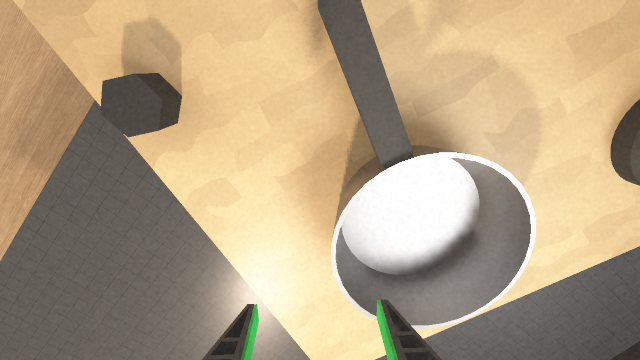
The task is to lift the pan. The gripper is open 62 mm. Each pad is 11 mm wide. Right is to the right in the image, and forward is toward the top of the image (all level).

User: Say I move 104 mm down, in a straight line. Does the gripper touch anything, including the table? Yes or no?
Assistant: No
